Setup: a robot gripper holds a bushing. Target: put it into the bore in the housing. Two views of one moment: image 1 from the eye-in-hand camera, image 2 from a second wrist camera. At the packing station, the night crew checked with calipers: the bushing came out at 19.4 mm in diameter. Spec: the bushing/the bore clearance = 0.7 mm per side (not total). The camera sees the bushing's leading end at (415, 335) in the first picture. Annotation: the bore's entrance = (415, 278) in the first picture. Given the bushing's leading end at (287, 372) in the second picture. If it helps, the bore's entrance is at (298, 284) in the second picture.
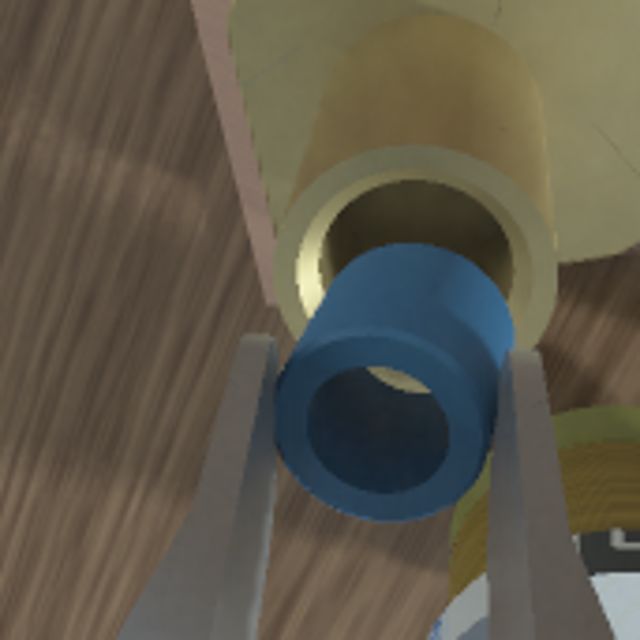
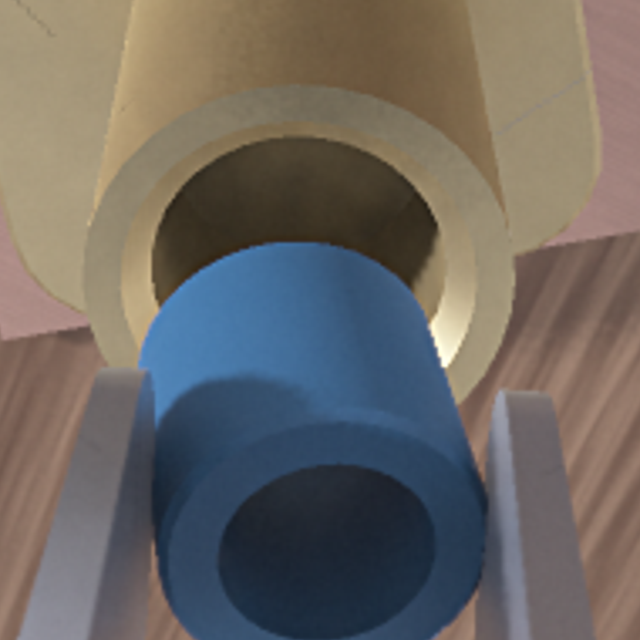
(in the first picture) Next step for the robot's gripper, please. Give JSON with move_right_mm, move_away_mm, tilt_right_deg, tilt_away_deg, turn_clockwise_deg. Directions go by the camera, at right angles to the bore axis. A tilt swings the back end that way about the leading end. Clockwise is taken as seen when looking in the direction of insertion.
{"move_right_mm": -0.7, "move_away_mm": 0.0, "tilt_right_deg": 7, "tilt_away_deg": 2, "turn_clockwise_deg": 0}
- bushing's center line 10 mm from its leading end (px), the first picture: (396, 382)
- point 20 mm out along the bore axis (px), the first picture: (404, 374)
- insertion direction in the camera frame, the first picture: [0.10, -0.41, 0.91]
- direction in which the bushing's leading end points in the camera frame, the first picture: [0.22, -0.36, 0.90]
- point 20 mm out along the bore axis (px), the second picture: (297, 437)
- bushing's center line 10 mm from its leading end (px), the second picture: (306, 462)
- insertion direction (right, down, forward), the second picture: [0.03, -0.44, 0.90]
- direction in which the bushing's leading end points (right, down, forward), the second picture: [-0.10, -0.47, 0.88]
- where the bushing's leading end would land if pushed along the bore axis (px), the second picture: (288, 283)
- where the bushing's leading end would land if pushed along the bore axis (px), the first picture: (421, 279)
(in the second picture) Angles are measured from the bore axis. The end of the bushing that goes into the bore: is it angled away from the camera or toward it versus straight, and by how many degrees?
Toward the camera, 3°
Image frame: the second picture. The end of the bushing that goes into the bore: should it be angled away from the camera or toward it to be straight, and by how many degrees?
Away from the camera, 3°
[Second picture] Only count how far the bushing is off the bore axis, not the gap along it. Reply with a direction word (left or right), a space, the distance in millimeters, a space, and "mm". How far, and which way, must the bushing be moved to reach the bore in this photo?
right 1 mm
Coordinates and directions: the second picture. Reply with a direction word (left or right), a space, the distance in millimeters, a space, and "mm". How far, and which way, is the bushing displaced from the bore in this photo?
left 1 mm
